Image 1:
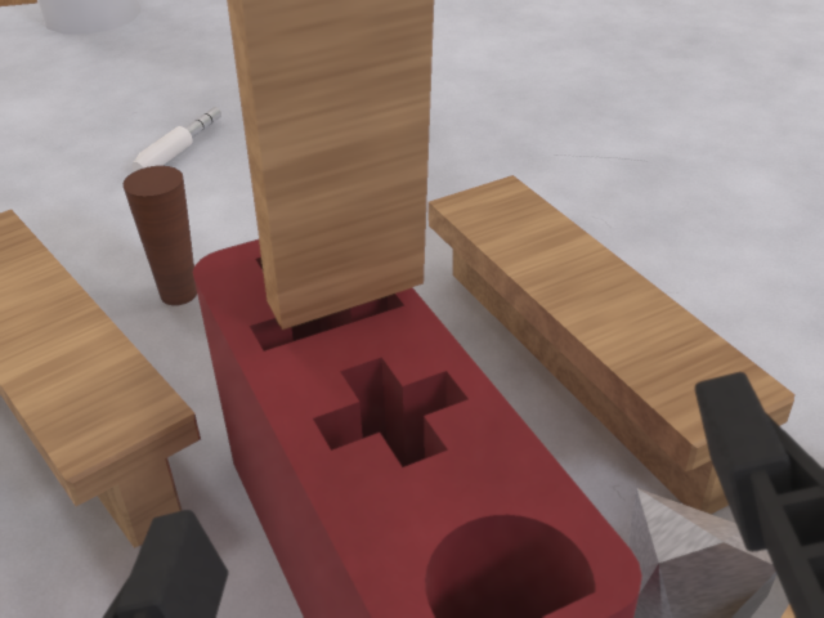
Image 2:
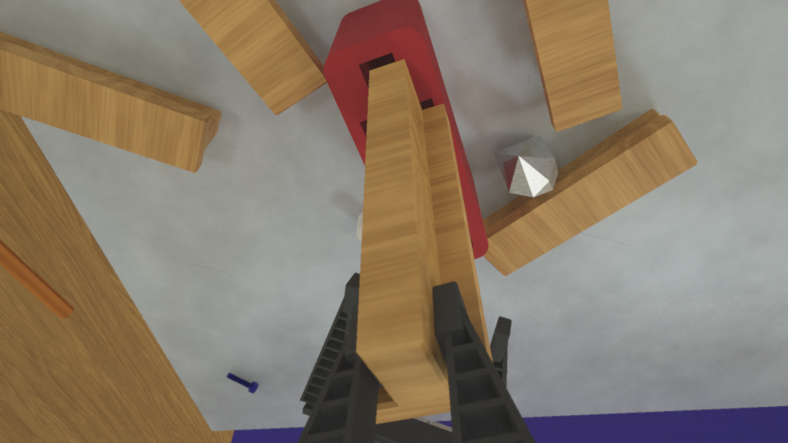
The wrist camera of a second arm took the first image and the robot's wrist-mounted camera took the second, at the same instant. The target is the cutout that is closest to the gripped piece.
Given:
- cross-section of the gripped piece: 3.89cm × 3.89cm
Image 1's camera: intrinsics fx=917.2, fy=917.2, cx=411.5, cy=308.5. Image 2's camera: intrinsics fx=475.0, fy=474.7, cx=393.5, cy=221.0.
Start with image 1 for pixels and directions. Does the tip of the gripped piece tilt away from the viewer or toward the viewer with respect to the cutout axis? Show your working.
If it were straight, the gripped piece would be seen about 55° from end-on
It's seen about 47° from end-on
Its tail end leans 55 - 47 = 8° toward the viewer, so its tip points away from the viewer
So: away
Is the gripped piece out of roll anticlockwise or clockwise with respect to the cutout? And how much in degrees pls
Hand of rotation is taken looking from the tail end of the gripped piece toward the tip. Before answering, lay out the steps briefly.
Across its tip, its midline runs from [261, 281] to [388, 243]
Matched to the cutout, that would run from [261, 282] to [388, 242]
So it's rolled about 1° clockwise
So: clockwise, 1 deg
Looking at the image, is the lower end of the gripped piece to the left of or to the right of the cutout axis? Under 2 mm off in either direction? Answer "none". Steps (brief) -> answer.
Tip at [326, 262], cutout at [308, 287]
Gap along the axis ≈ 7.1 mm
Pushed straight in, it lands at [328, 283]
Its miss has a component of 20.3 px to the right
Scale that way ≈ 3.7 px/mm
Offset = 20.3 / 3.7 = 5.5 mm
So: right
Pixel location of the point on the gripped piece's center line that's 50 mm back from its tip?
[315, 101]
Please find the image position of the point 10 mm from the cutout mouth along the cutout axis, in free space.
[304, 256]
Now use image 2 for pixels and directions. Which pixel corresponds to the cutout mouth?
[389, 95]
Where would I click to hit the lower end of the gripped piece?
[400, 99]
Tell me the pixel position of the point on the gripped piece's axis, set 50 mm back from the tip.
[403, 161]
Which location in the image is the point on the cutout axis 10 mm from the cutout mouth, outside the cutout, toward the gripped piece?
[388, 103]
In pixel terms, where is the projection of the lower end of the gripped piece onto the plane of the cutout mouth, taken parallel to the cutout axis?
[400, 93]
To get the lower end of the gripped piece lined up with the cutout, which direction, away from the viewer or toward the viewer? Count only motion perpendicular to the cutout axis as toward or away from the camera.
away
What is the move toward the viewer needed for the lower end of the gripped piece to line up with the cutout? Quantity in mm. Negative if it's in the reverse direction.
-1.1
